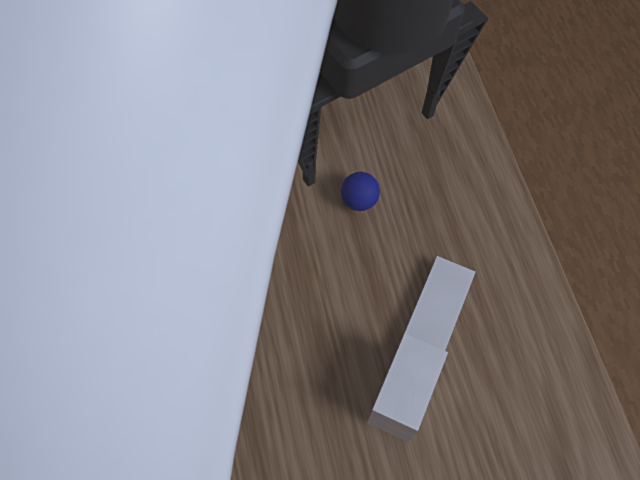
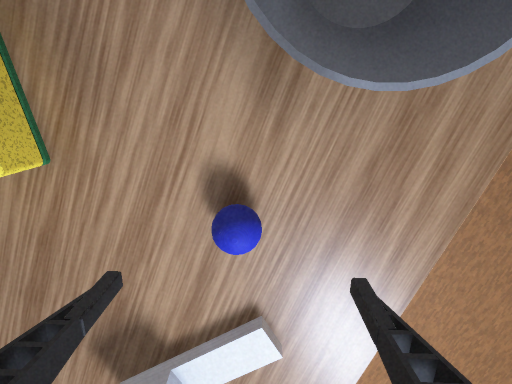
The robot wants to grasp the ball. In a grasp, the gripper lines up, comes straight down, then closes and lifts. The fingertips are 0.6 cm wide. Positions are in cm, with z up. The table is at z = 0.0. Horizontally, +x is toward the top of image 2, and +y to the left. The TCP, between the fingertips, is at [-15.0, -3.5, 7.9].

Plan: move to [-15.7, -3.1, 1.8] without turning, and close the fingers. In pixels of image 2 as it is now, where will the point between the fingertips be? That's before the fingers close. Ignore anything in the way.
[237, 237]

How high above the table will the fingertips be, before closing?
1.8 cm

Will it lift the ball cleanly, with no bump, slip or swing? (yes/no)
yes

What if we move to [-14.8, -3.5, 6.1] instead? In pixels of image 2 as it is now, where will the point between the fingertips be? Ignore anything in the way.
[238, 257]

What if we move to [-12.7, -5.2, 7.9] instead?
[273, 236]

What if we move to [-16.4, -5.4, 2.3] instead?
[272, 250]
